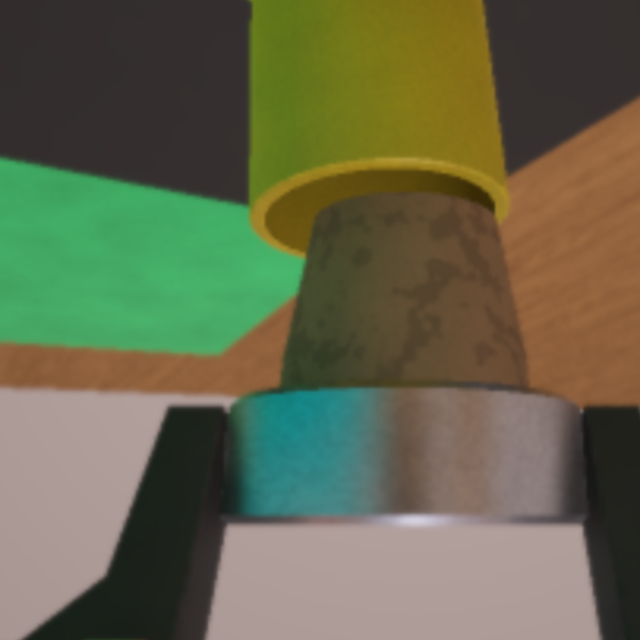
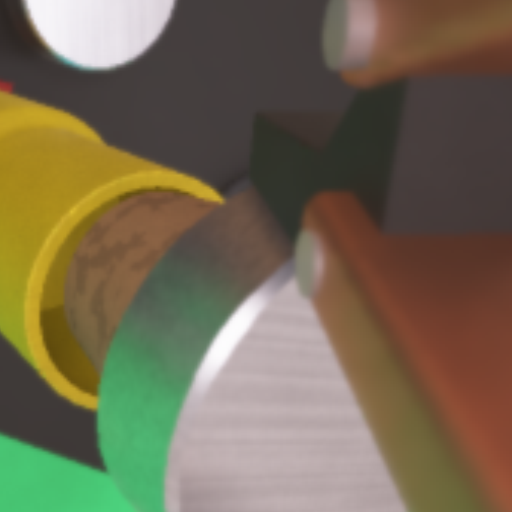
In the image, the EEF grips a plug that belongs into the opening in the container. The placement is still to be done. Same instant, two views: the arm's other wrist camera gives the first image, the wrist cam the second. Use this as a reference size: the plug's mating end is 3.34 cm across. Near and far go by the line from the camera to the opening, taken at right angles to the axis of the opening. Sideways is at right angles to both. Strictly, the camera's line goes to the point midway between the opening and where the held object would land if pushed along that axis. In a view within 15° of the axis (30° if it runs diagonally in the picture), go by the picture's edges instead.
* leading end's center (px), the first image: (405, 225)
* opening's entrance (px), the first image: (380, 220)
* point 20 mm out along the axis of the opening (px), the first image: (388, 352)
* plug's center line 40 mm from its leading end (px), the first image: (404, 517)
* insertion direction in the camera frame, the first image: [-0.07, -0.90, 0.42]
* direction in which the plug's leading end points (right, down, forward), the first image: [0.00, -0.93, 0.37]
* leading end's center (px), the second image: (144, 279)
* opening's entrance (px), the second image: (143, 297)
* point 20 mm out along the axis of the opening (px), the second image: (220, 349)
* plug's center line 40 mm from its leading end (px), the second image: (347, 417)
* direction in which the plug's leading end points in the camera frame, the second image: [-0.46, -0.37, 0.80]
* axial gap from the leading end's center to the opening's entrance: 1.4 mm
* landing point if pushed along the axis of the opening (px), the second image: (139, 276)
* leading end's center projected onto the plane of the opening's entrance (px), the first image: (404, 216)
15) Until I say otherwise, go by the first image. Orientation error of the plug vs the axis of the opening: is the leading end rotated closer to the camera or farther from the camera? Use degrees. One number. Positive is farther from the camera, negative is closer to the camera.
-3.4
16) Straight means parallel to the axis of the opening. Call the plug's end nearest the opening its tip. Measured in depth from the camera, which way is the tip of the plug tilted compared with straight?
Toward the camera
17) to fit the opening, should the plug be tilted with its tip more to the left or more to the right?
left
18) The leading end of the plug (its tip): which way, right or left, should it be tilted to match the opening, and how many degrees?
Left, 4.2°
